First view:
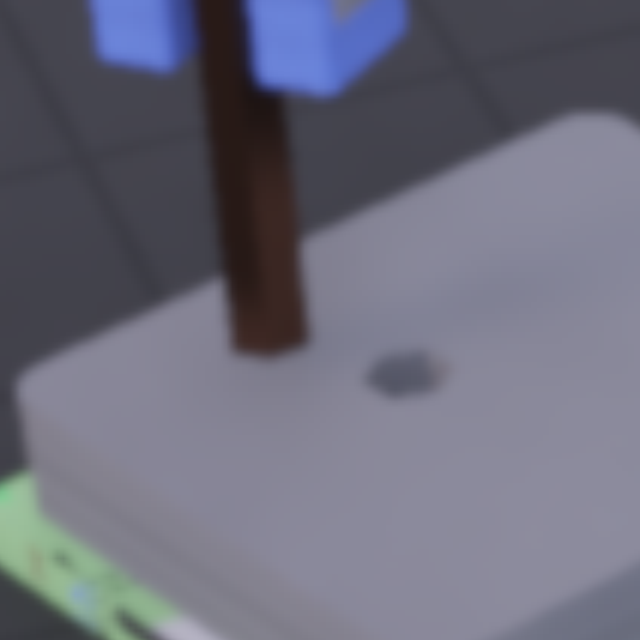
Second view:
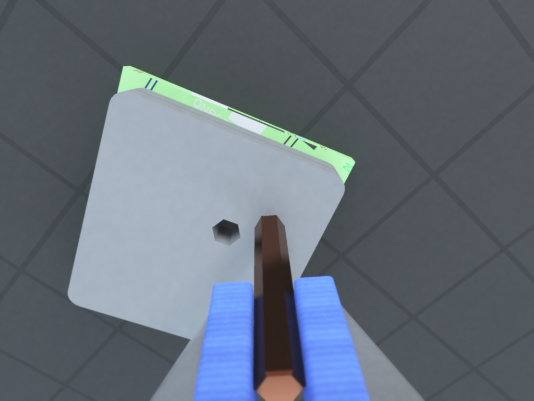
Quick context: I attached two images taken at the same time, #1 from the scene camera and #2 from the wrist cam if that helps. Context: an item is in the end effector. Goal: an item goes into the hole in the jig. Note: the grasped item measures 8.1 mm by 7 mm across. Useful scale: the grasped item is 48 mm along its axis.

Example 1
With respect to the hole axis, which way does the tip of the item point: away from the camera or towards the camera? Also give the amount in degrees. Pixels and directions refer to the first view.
towards, 4.2 degrees
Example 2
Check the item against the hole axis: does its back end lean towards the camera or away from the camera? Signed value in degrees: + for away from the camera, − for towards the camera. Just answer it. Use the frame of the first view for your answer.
4.2
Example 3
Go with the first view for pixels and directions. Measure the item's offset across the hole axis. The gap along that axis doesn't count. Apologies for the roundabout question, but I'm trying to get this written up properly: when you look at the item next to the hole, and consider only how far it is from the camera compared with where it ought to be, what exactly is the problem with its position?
It's too far from the camera
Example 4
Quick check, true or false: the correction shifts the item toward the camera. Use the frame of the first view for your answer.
True
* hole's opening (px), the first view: (409, 374)
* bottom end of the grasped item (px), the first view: (270, 342)
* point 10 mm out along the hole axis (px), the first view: (397, 276)
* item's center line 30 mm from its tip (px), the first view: (236, 31)
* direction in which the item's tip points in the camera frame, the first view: [0.07, 0.88, 0.47]
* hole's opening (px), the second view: (226, 232)
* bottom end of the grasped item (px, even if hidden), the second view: (269, 226)
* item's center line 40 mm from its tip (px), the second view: (277, 347)
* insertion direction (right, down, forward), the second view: [-0.01, -0.39, 0.92]
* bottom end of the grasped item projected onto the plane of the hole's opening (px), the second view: (269, 222)
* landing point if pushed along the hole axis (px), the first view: (273, 364)
